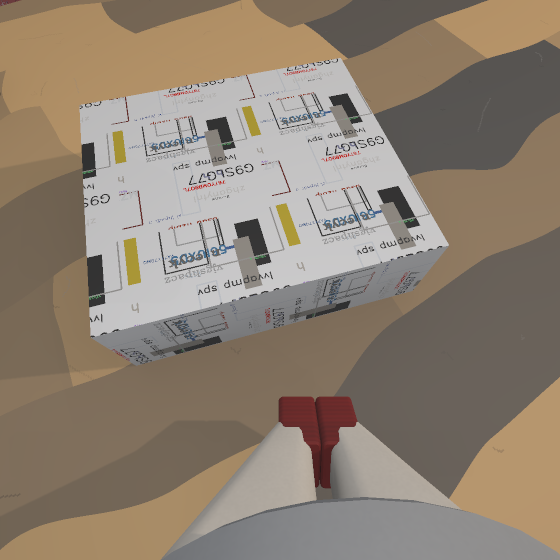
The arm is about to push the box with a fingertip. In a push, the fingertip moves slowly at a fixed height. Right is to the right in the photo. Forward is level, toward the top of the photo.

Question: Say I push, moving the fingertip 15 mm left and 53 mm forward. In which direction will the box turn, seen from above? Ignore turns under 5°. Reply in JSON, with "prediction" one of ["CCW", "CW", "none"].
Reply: {"prediction": "none"}
